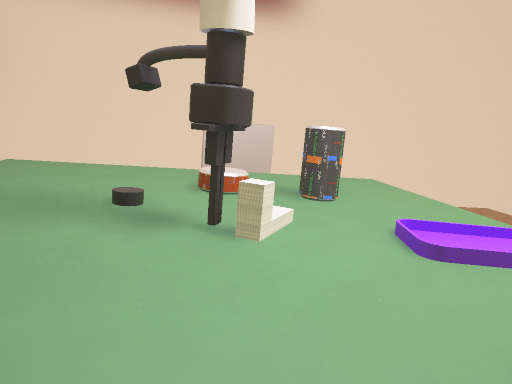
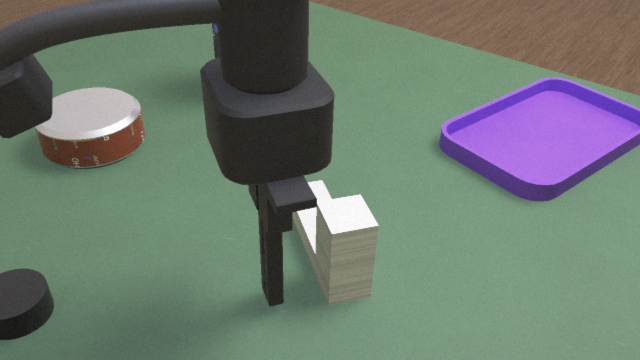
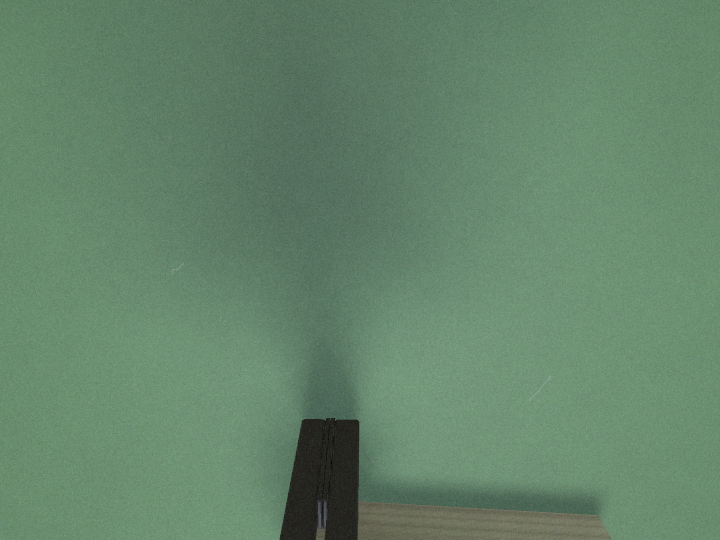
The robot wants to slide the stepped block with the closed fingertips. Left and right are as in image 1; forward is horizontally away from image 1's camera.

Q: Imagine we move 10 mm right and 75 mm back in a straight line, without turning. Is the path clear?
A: Yes
